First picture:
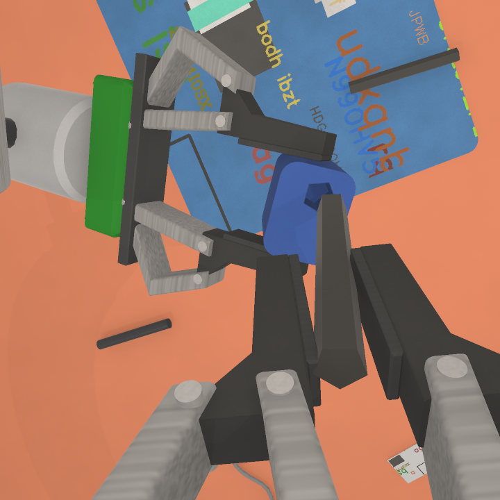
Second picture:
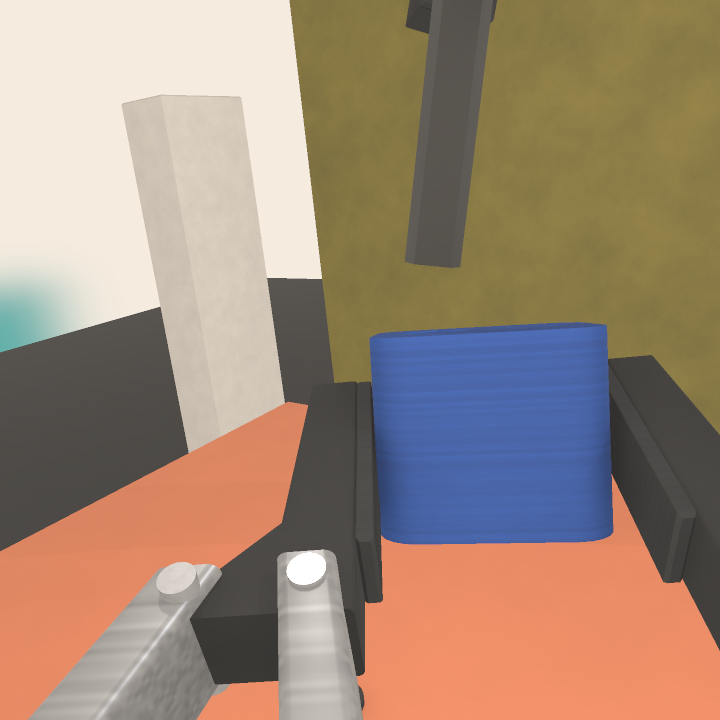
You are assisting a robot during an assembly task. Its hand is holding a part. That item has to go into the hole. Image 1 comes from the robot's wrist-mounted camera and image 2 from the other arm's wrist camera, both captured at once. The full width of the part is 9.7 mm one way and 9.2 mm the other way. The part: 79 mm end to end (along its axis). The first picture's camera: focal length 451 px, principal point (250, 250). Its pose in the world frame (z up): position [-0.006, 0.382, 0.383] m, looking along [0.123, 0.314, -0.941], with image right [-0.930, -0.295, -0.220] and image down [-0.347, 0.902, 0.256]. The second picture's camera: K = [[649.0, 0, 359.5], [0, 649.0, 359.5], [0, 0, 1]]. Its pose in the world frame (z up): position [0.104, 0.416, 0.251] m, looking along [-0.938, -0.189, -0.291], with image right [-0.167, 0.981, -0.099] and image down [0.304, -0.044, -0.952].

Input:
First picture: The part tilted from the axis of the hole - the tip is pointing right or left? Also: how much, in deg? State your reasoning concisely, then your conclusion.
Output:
Tip at (331, 205)
50 mm back along its center line: (335, 283)
If it were straight, that would be at (368, 257)
The difference has a component of 29.5 px left
At about 4.33 px/mm, that's 29.5 / 4.33 = 6.8 mm
Its rear end leans asin(6.8 / 50) = 8° that way, so its tip points right
Answer: 8° right
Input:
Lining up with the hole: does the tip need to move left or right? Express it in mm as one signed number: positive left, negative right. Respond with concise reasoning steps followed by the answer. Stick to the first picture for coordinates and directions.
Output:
Tip at (331, 205), hole at (319, 197)
Gap along the axis ≈ 11.4 mm
Pushed straight in, it lands at (326, 198)
Its miss has a component of 6.9 px right
Scale that way ≈ 2.81 px/mm
Offset = 6.9 / 2.81 = 2.5 mm
Answer: +2.5
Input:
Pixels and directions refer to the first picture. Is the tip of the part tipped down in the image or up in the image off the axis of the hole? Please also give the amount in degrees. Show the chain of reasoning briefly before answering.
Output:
Tip at (331, 205)
50 mm back along its center line: (335, 283)
If it were straight, that would be at (368, 257)
The difference has a component of 27.8 px down in the image
At about 4.04 px/mm, that's 27.8 / 4.04 = 6.9 mm
Its rear end leans asin(6.9 / 50) = 8° that way, so its tip points up in the image
Answer: 8° up
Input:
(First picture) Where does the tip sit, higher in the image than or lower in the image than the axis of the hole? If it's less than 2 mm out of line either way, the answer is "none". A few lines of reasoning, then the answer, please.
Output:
Tip at (331, 205), hole at (319, 197)
Gap along the axis ≈ 11.4 mm
Pushed straight in, it lands at (326, 198)
Its miss has a component of 1.4 px down in the image
Scale that way ≈ 2.77 px/mm
Offset = 1.4 / 2.77 = 0.5 mm
Answer: none
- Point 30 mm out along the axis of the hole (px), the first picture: (334, 219)
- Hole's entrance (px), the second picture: (435, 331)
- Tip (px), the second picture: (432, 265)
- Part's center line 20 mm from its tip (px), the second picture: (446, 144)
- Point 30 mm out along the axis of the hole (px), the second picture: (426, 151)
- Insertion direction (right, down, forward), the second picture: [0.06, 1.00, 0.07]
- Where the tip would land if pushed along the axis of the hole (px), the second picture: (435, 331)
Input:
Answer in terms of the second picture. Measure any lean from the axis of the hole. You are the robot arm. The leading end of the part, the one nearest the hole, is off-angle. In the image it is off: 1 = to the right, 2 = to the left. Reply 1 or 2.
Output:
2
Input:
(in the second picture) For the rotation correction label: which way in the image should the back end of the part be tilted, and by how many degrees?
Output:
Left, 9°
